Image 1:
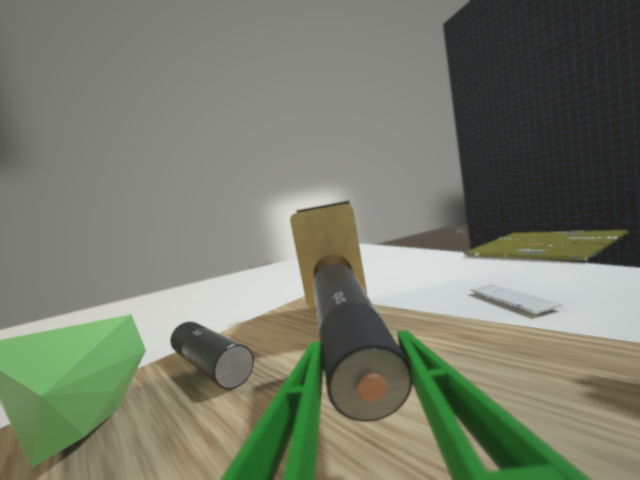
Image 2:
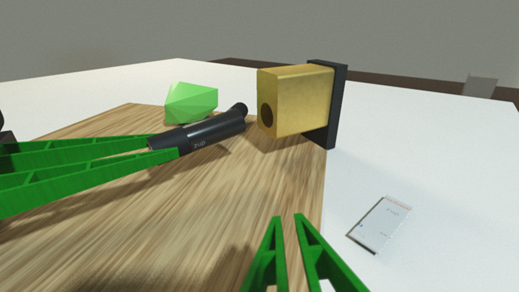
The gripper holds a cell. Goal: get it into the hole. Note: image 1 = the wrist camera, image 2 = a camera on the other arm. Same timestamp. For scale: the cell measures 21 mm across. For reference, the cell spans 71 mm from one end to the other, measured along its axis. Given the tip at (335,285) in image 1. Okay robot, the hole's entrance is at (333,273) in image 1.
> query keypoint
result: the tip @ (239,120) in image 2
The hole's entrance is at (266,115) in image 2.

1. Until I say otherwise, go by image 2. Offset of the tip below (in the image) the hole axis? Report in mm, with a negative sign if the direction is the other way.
-0.1
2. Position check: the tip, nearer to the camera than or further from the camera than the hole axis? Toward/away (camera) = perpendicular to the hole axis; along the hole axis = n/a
nearer
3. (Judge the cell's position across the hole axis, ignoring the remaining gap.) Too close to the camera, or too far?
Too close.
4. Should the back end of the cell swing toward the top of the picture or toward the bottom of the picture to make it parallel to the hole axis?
up
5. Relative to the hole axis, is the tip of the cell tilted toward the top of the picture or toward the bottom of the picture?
up
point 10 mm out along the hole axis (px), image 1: (333,278)
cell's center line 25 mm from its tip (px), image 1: (342,306)
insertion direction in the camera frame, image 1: [0.03, -0.13, 0.99]
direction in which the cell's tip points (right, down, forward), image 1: [-0.08, -0.21, 0.98]
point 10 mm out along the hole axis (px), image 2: (256,117)
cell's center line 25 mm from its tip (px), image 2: (211,130)
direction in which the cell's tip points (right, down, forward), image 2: [0.83, -0.35, 0.44]
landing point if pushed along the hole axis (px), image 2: (267,115)
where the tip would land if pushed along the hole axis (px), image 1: (334,272)
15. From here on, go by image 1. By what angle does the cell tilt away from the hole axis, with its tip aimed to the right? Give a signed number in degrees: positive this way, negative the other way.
-6
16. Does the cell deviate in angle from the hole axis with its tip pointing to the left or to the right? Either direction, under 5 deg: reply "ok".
left
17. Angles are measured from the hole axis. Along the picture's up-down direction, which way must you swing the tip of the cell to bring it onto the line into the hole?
Downward
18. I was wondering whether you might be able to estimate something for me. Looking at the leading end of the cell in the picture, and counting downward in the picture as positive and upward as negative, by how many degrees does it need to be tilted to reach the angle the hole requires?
+5°
